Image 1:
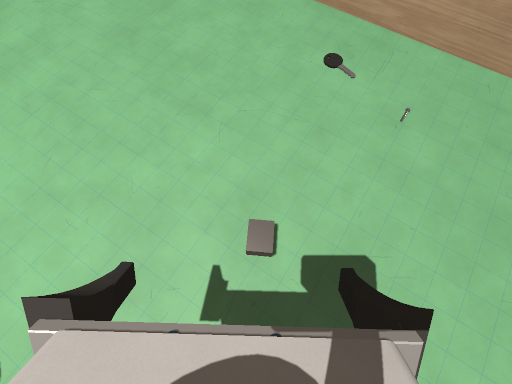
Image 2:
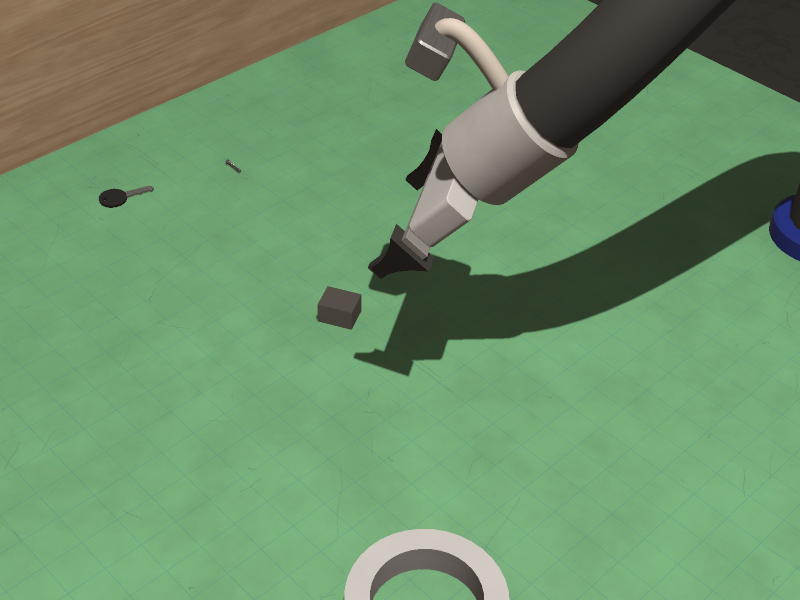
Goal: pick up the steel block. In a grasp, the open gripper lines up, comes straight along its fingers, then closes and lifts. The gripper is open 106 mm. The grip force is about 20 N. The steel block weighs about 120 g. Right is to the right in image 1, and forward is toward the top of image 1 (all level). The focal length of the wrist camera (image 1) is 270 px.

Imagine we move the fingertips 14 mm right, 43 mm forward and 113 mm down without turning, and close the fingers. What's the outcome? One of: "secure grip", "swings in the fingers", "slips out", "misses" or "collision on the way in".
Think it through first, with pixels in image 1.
Open fingertips: (205, 242) and (314, 245)
Their height above the table: 8 mm
Way in: clear.
The fingers overlap it by 16 mm from their tips.
Width at the pads: 24 mm
Once gripped, the pads press on it head-on.
Weight: about 120 g
Center of mass: (260, 238)
The pads can hold that.
Answer: secure grip

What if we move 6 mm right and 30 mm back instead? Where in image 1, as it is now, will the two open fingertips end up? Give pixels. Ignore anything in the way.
(135, 339) and (359, 346)

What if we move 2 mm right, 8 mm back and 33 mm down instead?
(157, 293) and (328, 298)

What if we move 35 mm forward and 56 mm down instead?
(173, 234) and (312, 238)

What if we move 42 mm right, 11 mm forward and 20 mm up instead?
(211, 244) and (438, 250)
